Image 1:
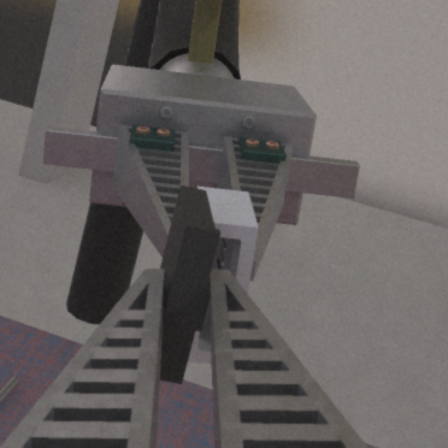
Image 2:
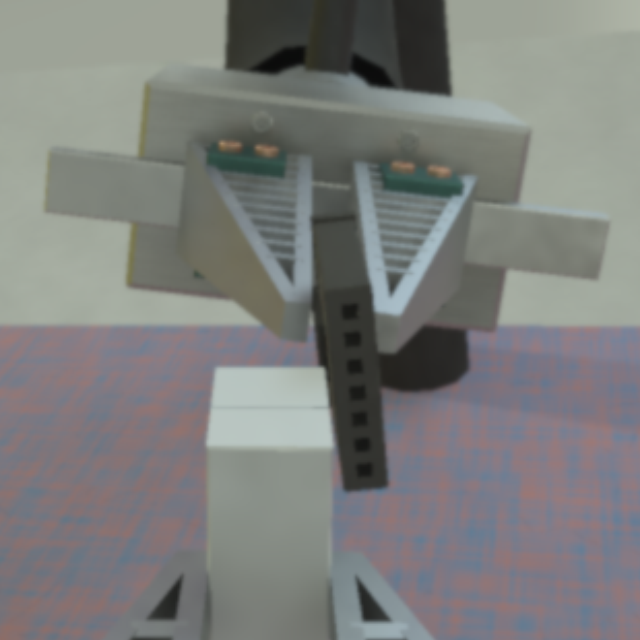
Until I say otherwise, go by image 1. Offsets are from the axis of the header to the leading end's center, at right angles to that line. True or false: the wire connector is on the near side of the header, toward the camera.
True

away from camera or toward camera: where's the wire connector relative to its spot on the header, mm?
toward camera, 16.6 mm

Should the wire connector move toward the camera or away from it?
away

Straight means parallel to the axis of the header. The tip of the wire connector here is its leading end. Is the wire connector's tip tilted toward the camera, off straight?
No.

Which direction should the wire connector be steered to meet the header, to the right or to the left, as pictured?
It should be steered to the right.

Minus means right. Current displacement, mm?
9.3 mm

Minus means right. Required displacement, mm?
-9.3 mm

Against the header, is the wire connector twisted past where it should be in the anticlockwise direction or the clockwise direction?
clockwise

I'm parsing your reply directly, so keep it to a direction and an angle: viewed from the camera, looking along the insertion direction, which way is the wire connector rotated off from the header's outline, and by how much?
clockwise 6°

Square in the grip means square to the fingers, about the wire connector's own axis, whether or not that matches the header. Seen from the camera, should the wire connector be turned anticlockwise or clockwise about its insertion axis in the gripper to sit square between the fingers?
Anticlockwise

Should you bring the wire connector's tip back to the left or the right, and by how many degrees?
The right, 2°
